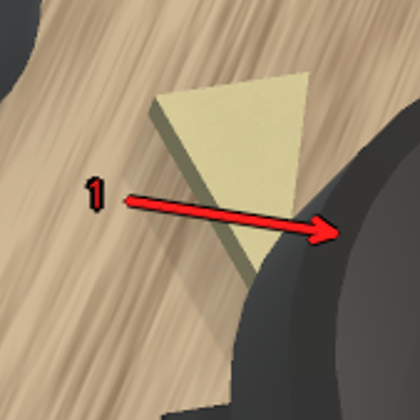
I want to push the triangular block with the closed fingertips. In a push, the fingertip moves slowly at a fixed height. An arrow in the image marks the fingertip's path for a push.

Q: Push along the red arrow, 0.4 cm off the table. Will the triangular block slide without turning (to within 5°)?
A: No.
